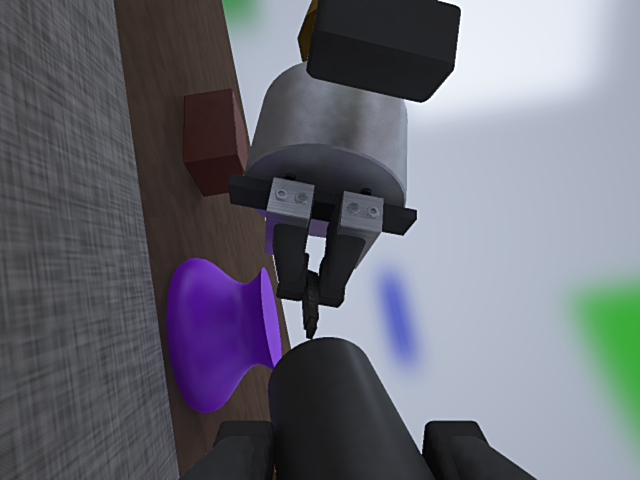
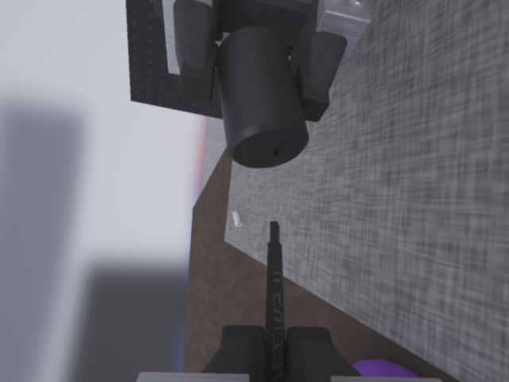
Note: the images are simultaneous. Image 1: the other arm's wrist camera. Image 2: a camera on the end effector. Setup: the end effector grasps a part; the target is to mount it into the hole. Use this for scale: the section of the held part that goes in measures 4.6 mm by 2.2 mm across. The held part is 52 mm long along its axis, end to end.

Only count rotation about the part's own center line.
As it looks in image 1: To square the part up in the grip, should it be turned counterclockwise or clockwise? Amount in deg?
Counterclockwise, 12 deg
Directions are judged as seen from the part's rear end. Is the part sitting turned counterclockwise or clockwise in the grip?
Counterclockwise
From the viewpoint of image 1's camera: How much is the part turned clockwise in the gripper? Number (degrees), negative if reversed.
12
